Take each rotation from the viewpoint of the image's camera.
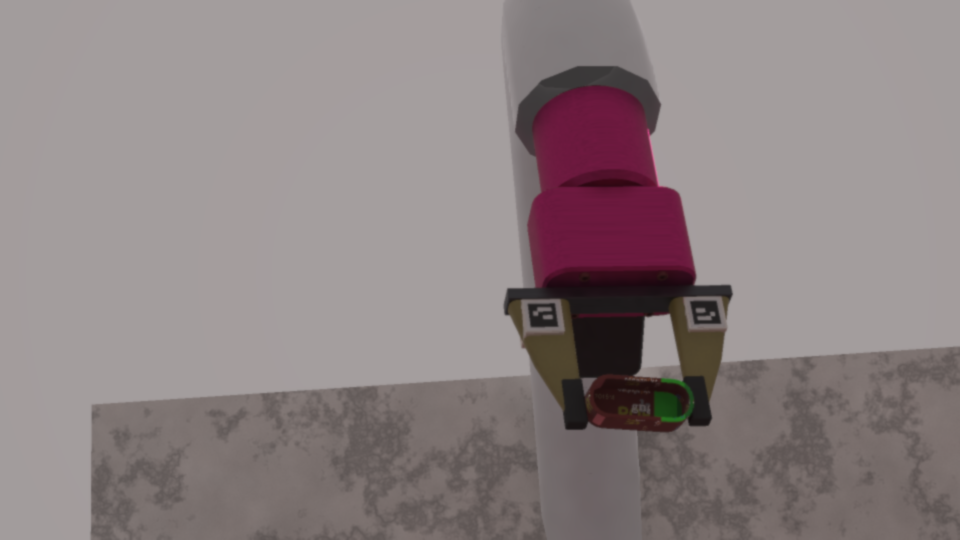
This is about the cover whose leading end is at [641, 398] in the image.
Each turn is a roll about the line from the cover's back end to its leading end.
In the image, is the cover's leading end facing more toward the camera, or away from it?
toward
